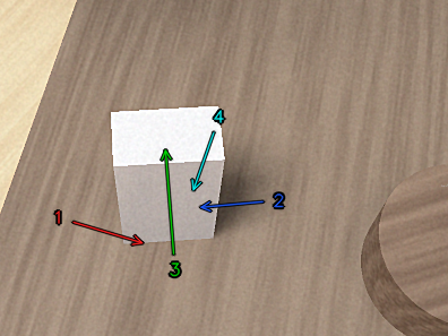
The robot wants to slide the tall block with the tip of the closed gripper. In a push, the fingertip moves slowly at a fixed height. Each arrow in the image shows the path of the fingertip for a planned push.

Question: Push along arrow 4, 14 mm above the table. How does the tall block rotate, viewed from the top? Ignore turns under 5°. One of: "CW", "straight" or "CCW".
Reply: CW
